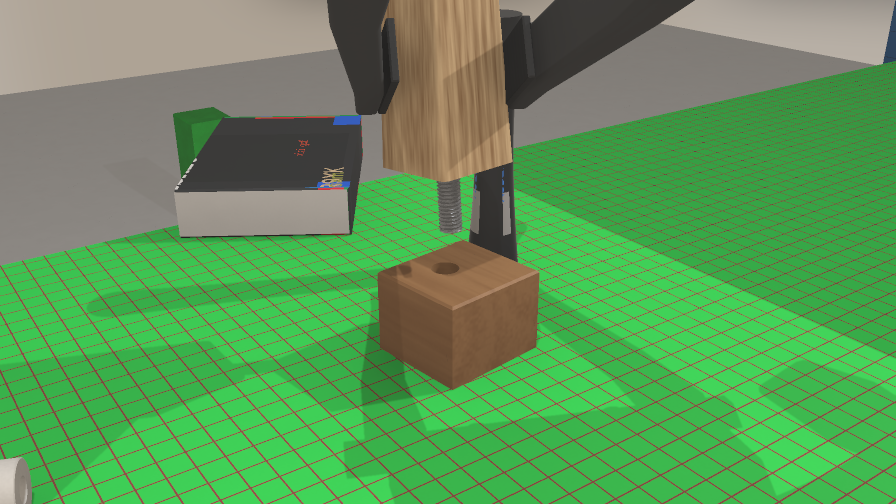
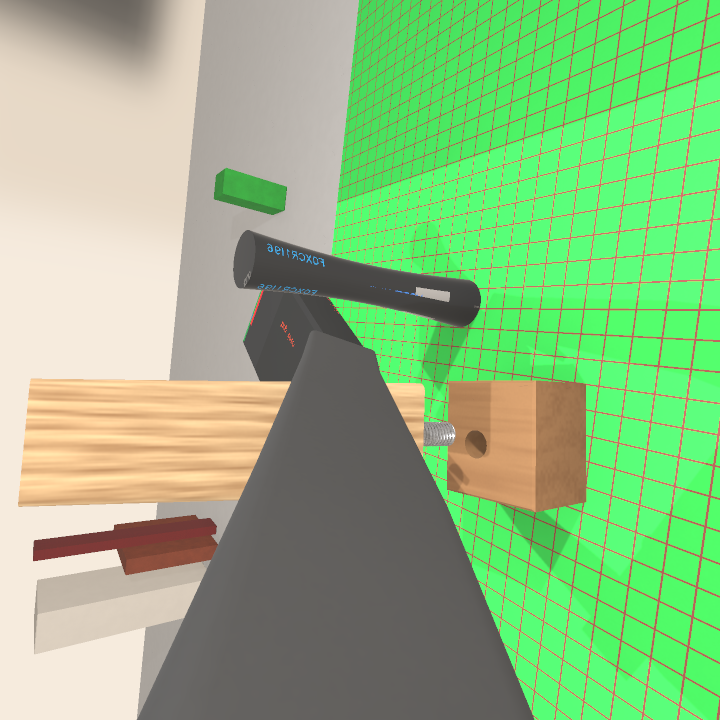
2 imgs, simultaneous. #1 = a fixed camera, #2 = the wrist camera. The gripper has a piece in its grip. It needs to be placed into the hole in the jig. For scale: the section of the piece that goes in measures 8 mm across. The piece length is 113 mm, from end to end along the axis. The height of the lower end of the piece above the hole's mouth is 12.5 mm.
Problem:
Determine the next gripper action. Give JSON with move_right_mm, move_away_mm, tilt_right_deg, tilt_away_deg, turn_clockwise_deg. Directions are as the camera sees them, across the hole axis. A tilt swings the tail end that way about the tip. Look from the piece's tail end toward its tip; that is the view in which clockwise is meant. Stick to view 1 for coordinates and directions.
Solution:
{"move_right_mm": -2.0, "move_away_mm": -3.3, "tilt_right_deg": 3, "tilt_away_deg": -4, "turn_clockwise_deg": 0}

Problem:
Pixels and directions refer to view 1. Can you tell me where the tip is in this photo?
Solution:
(451, 230)

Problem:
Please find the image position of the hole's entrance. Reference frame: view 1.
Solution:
(445, 268)

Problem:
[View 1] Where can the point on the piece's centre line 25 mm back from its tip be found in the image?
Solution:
(447, 156)

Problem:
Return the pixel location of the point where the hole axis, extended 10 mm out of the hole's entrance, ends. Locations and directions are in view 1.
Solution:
(444, 240)

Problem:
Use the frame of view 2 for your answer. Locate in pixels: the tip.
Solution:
(448, 433)

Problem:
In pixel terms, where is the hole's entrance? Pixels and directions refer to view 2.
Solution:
(475, 444)

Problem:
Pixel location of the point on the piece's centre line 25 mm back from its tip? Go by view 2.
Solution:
(385, 434)

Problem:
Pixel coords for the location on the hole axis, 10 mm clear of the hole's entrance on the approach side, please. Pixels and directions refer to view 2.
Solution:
(455, 445)

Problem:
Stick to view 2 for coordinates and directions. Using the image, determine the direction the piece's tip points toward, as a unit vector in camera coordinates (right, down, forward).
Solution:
[0.86, 0.08, 0.51]

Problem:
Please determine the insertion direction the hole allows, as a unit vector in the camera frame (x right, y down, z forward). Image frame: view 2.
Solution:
[0.81, 0.07, 0.58]

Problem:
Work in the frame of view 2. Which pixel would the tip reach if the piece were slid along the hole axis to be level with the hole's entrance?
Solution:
(473, 433)

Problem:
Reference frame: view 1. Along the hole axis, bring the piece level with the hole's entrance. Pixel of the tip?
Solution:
(451, 264)

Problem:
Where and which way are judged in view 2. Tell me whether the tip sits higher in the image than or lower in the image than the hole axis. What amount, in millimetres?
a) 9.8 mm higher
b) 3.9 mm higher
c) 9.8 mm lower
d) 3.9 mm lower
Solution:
b

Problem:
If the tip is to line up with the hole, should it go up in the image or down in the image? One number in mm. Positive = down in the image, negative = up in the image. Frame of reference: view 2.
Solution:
3.9
